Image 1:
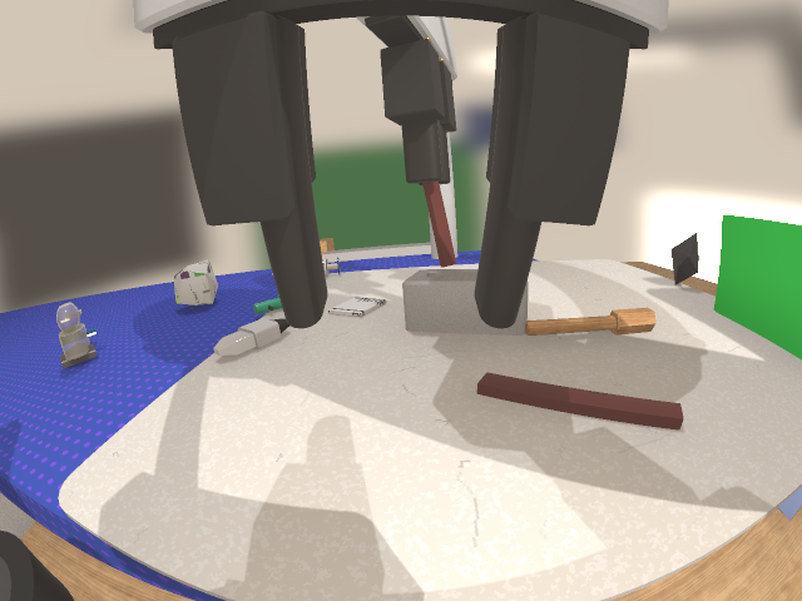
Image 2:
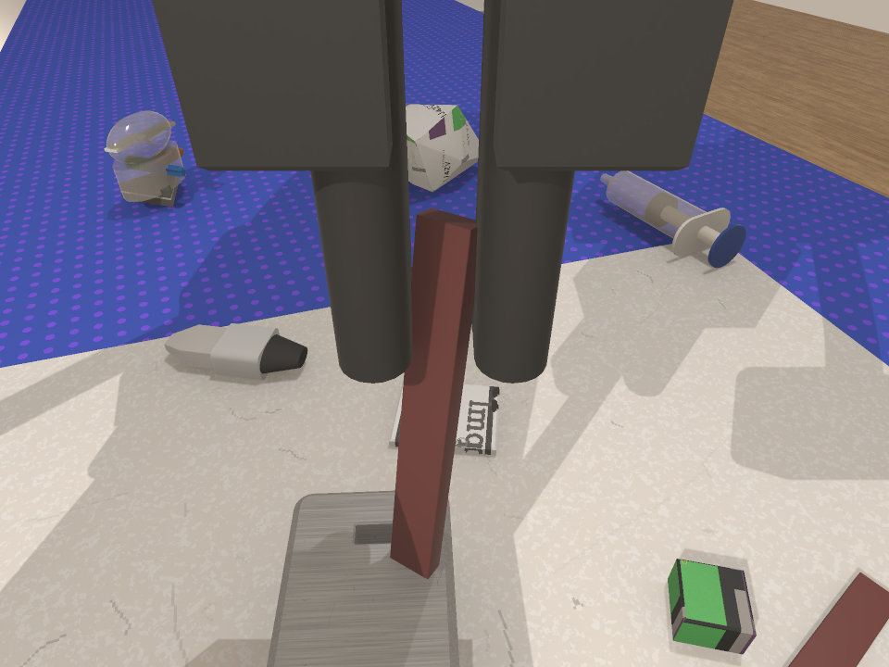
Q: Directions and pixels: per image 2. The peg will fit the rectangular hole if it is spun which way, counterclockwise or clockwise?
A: counterclockwise
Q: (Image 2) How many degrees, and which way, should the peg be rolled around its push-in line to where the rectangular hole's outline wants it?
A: 34° counterclockwise.
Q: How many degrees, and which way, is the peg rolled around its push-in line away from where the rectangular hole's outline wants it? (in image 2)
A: 34° clockwise.
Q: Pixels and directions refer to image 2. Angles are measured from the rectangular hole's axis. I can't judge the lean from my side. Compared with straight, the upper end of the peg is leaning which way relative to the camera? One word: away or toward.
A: away
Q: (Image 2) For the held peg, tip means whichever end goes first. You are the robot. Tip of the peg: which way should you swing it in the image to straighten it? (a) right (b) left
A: a
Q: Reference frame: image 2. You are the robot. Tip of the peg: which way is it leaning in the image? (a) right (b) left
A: b
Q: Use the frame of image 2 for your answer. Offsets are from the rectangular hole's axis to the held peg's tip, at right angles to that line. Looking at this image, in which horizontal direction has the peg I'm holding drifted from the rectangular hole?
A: To the right.
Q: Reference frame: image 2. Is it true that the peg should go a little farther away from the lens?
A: Yes
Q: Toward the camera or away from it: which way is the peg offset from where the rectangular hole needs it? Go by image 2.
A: Toward
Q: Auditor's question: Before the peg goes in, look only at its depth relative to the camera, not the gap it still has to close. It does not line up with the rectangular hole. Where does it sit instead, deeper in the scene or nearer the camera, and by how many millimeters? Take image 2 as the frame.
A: Nearer the camera, 10.3 mm
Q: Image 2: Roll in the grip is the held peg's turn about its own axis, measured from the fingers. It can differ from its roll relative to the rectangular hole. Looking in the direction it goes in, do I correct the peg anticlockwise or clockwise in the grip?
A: anticlockwise
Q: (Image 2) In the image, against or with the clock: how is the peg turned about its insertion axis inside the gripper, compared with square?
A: with the clock
